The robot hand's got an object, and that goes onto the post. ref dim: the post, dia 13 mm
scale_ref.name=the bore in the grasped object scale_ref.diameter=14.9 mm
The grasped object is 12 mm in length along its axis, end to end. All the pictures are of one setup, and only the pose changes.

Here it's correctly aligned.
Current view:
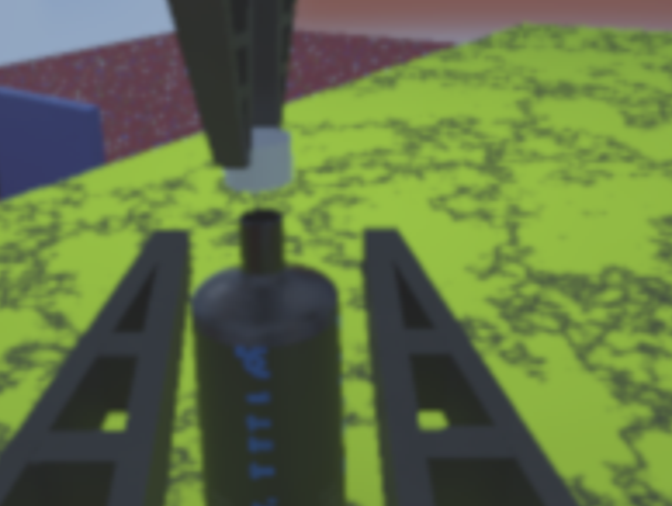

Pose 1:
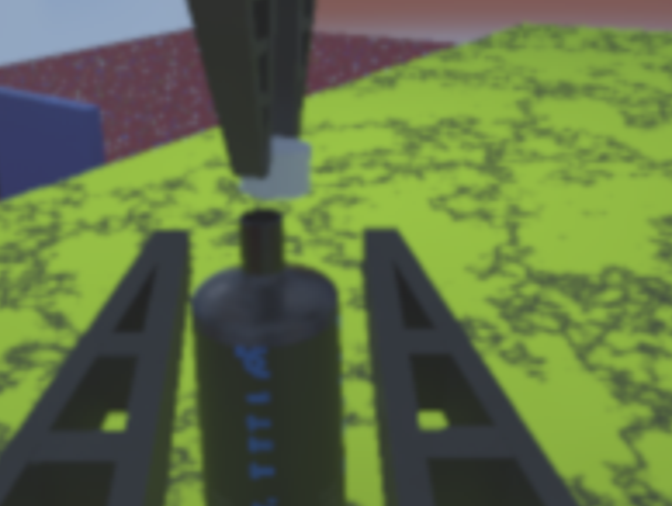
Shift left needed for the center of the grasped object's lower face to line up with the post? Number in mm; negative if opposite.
4
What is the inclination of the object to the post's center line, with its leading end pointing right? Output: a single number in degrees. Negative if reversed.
-5
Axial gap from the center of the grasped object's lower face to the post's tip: 10 mm

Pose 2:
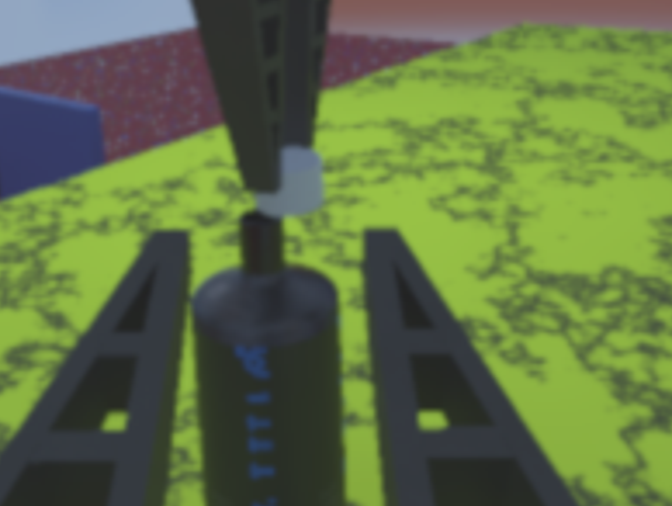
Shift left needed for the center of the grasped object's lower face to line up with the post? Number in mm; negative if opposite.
8
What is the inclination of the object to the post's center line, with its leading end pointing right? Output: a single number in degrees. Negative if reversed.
3
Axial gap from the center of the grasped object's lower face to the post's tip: 5 mm

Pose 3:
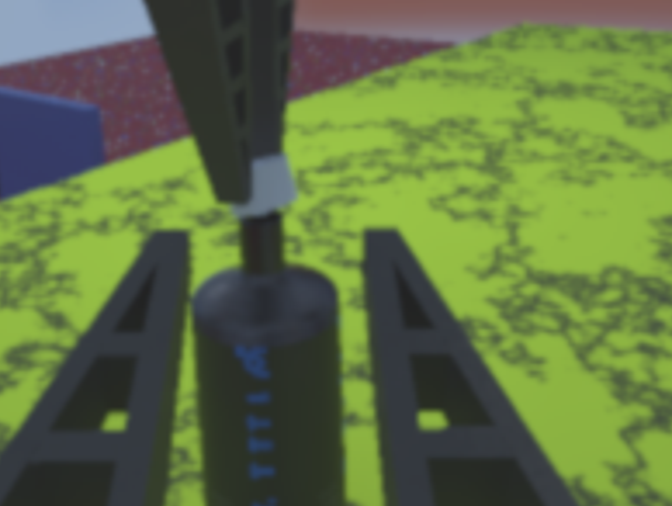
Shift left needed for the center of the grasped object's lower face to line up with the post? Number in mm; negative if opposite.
1
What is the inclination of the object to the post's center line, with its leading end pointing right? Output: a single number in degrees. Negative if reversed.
12
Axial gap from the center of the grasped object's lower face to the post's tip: 3 mm

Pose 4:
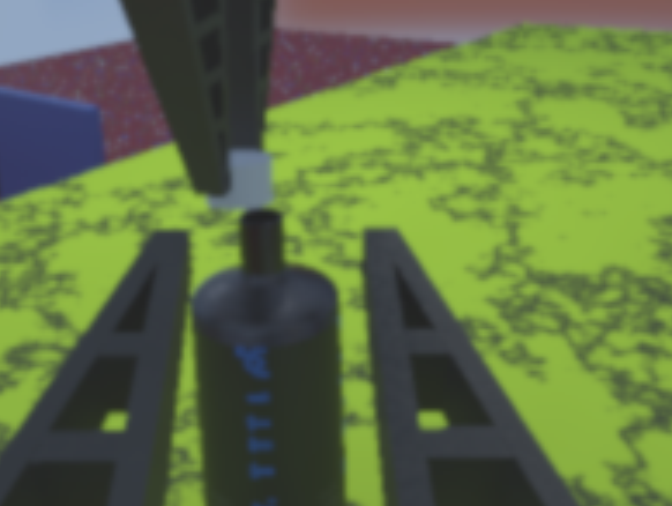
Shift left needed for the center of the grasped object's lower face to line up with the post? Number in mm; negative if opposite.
-6
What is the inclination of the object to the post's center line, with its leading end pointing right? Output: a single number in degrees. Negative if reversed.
-2
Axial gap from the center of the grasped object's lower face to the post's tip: 4 mm
